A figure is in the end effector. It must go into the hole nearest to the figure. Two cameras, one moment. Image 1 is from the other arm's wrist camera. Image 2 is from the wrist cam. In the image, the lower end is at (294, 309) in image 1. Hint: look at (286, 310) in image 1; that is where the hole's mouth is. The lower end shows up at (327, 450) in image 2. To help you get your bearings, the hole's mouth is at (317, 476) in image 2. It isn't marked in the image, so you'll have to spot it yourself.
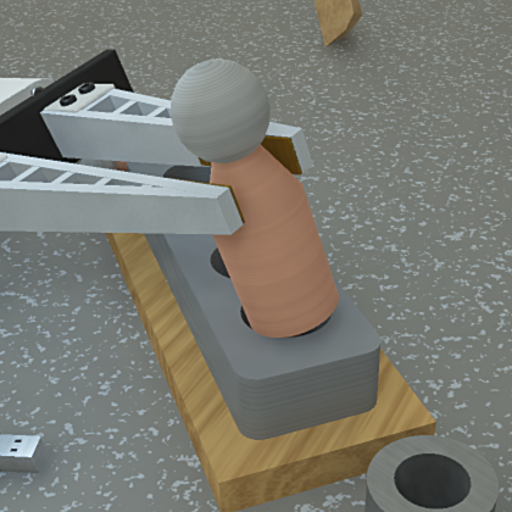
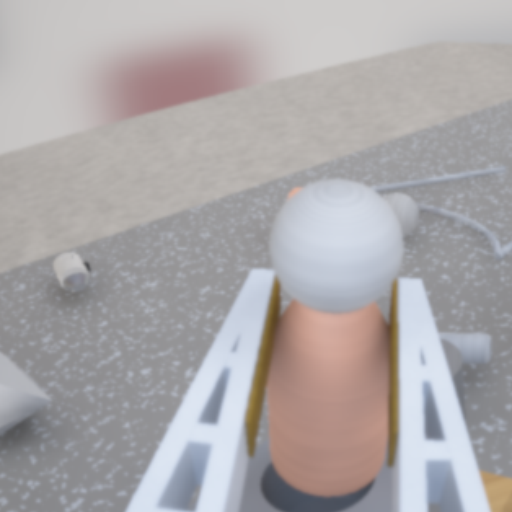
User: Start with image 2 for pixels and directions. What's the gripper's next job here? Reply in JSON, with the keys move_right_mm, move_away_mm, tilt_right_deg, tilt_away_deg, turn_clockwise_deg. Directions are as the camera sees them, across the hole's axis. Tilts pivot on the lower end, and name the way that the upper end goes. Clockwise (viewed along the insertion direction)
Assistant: {"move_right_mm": -3.2, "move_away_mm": -4.2, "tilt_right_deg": -7, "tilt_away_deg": 15, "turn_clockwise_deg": 0}
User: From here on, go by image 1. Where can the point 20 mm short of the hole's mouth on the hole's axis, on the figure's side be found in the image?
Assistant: (284, 247)
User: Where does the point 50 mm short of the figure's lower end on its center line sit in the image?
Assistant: (230, 139)
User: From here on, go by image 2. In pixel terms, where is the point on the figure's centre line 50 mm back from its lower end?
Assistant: (335, 277)
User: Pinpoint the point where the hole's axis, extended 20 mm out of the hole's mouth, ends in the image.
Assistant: (303, 405)
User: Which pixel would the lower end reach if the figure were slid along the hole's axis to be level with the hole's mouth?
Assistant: (329, 462)
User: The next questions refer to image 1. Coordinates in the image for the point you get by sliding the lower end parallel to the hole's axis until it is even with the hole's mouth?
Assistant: (294, 320)
